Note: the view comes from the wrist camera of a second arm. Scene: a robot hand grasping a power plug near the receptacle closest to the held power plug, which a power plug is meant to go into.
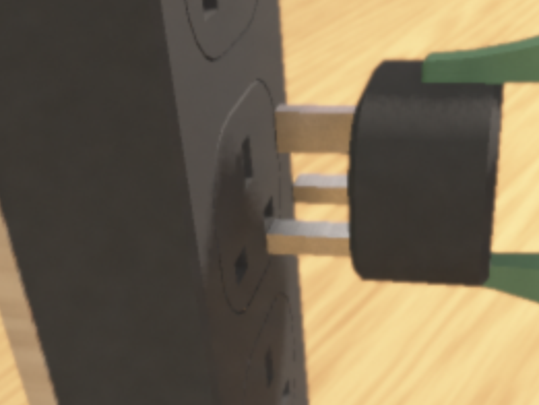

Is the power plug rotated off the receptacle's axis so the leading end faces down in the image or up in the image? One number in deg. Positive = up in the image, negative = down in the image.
0
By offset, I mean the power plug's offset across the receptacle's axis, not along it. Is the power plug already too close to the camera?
Yes
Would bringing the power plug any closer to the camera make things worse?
Yes
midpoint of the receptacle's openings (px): (251, 196)
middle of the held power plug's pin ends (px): (279, 166)
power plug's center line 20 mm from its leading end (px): (382, 168)
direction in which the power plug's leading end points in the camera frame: [-0.97, -0.08, 0.25]
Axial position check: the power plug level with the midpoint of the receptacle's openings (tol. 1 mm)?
no
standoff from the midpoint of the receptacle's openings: 6.1 mm
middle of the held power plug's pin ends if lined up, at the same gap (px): (281, 197)
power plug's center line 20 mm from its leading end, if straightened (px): (382, 168)
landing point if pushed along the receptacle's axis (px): (248, 165)
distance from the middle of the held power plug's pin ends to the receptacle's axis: 6.5 mm
